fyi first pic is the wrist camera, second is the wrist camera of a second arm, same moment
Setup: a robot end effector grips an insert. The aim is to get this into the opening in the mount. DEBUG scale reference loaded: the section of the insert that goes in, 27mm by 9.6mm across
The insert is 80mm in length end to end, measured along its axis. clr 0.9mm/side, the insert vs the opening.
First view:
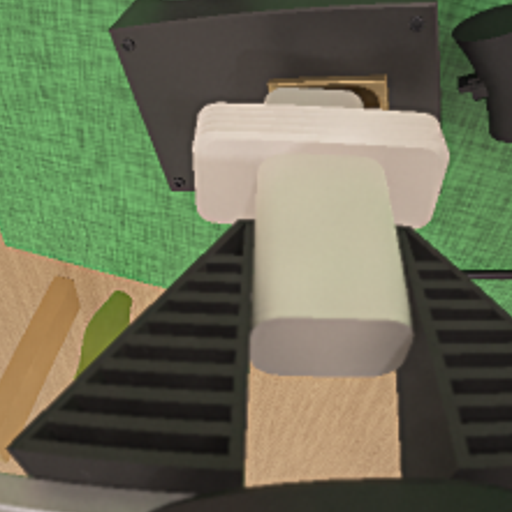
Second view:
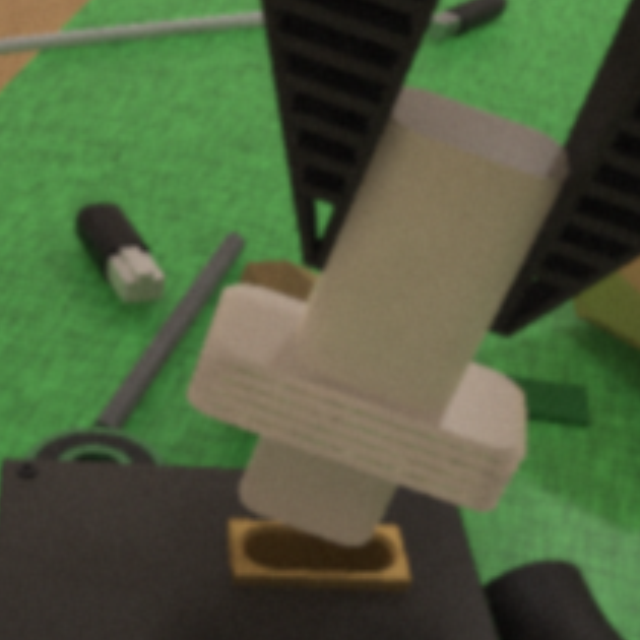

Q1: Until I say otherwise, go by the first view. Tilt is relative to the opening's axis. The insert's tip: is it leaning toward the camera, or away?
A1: away

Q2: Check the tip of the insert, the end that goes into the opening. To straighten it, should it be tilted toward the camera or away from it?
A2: Toward the camera

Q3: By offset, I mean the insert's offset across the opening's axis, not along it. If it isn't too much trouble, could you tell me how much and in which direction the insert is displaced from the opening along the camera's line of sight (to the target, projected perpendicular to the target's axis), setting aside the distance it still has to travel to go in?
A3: 2.9 mm toward the camera

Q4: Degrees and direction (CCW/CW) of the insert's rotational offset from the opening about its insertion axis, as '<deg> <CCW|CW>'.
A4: 13 CW

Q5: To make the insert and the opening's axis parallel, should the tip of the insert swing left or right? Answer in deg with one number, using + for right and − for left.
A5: 11

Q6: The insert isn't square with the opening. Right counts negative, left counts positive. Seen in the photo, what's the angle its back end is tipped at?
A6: -11°

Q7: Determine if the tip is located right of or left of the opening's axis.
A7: left

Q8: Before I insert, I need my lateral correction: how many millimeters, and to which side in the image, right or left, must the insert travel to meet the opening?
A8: 4.4 mm, right

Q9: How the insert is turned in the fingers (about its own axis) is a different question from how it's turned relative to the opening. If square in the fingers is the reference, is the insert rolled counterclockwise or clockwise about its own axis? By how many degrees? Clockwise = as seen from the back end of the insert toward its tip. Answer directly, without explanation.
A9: 0°

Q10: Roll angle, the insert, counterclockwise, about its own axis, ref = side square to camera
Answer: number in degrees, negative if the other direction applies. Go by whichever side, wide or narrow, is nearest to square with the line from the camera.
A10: -8
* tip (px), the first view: [313, 102]
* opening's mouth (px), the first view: [328, 106]
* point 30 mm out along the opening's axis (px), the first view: [311, 174]
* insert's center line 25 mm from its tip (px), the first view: [318, 158]
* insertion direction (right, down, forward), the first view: [0.23, -0.73, 0.64]
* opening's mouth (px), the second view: [318, 548]
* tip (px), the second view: [303, 515]
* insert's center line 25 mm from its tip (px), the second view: [351, 412]
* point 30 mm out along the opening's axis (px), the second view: [344, 418]
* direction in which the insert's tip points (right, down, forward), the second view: [-0.26, 0.72, 0.65]
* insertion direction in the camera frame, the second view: [-0.06, 0.75, 0.66]
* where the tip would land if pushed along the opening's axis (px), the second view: [300, 533]
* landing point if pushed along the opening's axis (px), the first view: [315, 94]

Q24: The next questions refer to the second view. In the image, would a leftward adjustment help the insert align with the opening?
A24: No
